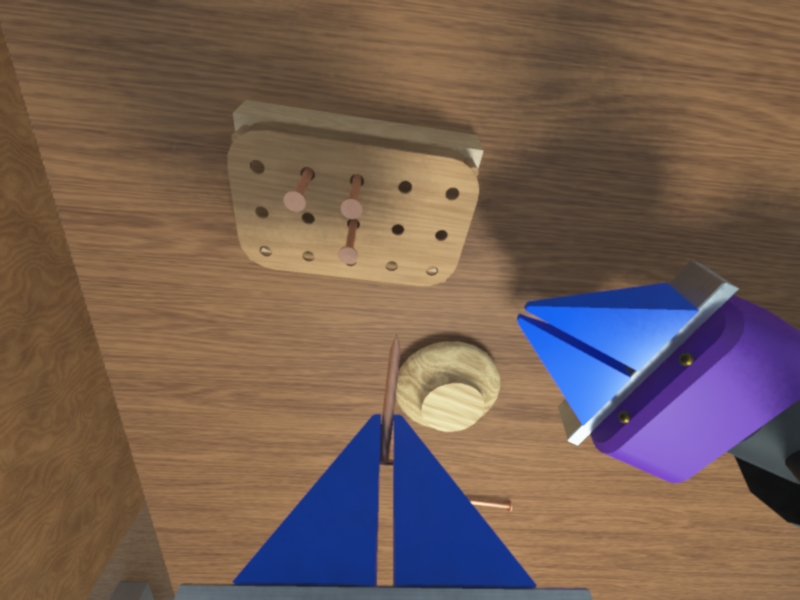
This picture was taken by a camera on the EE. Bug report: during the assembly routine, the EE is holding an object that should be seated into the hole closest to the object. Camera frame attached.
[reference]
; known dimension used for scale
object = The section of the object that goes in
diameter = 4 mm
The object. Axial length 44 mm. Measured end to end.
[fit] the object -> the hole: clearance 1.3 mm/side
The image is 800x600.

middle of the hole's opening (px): x=397, y=229
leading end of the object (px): x=397, y=334
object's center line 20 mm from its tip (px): x=390, y=389
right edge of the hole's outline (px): x=404, y=229
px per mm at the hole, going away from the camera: 1.7
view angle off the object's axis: 79°
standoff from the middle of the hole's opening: 72.0 mm
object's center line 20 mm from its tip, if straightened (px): x=397, y=378
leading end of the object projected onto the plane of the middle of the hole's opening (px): x=395, y=234
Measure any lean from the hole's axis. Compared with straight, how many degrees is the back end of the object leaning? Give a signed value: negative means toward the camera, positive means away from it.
+33°
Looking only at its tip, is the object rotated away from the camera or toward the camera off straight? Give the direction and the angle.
Toward the camera, 33°
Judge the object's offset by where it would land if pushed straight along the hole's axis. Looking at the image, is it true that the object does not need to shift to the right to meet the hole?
No
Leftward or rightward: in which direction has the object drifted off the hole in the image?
Leftward
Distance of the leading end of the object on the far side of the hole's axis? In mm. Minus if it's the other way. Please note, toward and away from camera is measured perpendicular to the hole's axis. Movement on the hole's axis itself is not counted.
2.8
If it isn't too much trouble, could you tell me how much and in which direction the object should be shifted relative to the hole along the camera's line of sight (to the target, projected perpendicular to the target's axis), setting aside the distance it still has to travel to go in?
2.8 mm toward the camera
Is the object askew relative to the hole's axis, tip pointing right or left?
right
